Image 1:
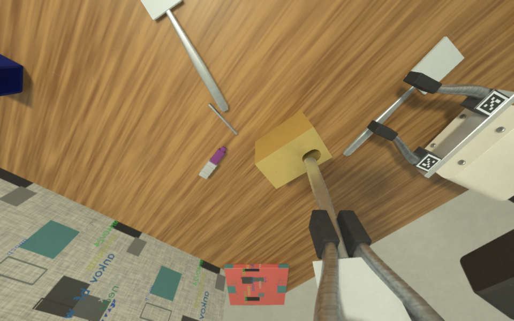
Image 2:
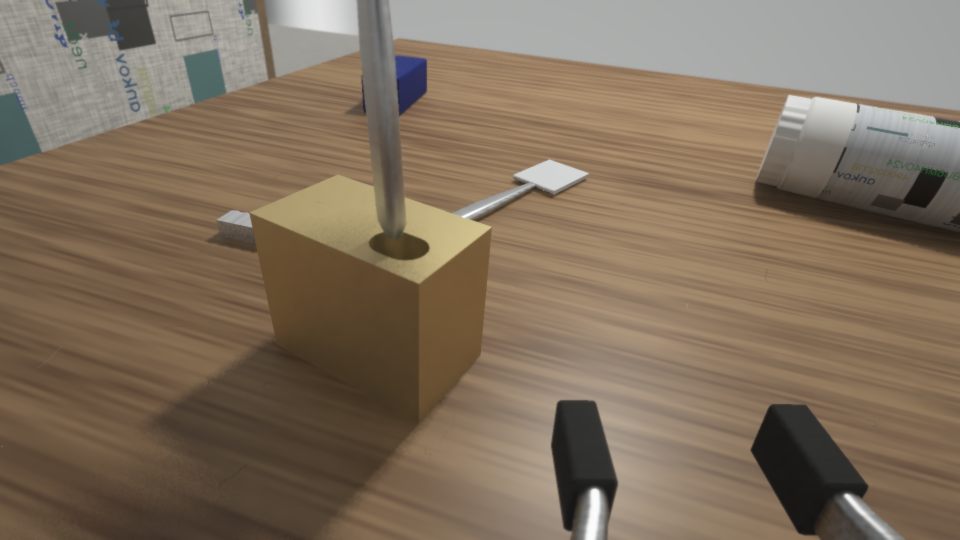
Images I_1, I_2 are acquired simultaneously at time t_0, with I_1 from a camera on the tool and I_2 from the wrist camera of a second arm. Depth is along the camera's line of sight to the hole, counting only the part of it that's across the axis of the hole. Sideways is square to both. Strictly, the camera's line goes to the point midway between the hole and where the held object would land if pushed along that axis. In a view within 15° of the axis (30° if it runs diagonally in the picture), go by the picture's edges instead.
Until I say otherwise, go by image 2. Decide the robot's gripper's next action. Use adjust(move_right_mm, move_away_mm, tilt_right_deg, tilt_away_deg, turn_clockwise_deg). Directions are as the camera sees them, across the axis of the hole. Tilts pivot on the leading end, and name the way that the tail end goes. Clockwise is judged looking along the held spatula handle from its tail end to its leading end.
adjust(1.6, -2.5, 3, -2, -23)
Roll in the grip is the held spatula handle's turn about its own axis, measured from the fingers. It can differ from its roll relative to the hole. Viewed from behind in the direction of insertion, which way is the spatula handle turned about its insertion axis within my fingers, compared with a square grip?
Anticlockwise
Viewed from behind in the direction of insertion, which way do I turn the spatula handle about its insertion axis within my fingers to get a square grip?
Clockwise
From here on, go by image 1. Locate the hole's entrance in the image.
[311, 157]
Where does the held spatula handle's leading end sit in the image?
[308, 159]
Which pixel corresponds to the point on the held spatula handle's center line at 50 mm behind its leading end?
[322, 197]
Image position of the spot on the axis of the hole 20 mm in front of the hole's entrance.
[317, 168]
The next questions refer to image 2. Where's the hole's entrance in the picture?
[399, 245]
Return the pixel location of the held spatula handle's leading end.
[392, 234]
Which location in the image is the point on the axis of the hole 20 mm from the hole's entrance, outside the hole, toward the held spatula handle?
[397, 176]
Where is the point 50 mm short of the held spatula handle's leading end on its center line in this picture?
[375, 34]
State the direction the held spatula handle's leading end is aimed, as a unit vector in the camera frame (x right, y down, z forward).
[-0.01, 0.85, 0.52]
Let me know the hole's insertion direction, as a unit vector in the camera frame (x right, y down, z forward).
[-0.07, 0.83, 0.55]
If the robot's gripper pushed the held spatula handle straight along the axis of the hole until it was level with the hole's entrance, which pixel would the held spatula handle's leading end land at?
[393, 240]
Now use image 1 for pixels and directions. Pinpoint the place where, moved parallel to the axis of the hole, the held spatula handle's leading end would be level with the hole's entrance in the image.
[308, 157]
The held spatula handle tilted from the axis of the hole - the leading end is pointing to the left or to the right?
right
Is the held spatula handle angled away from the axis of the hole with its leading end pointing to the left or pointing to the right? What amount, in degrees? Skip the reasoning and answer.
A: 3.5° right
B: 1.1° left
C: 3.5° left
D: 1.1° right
A
